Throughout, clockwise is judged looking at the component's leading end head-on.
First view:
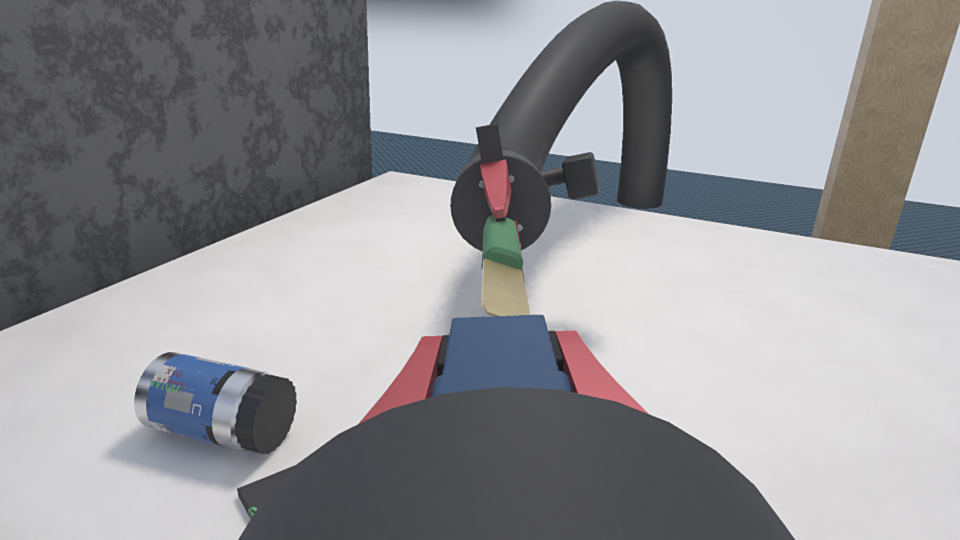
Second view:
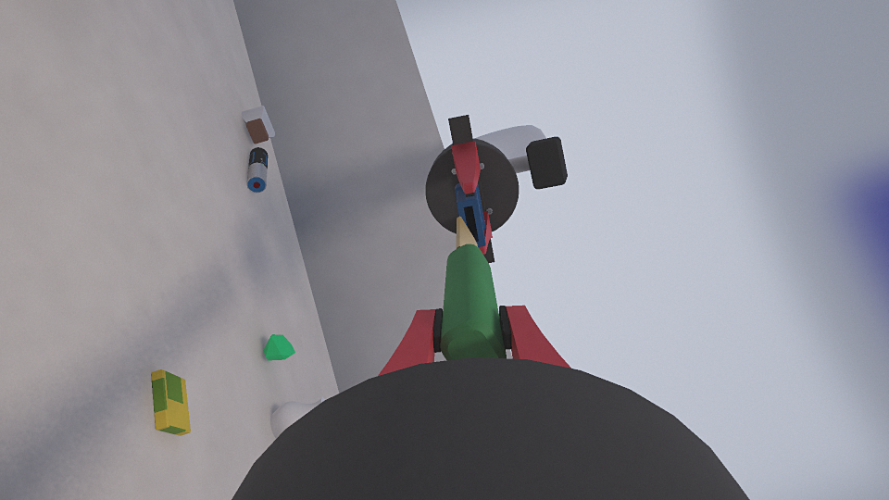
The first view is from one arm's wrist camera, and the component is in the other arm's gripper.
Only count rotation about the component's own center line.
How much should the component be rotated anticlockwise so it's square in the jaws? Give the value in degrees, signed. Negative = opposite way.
28

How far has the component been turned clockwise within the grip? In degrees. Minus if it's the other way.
28
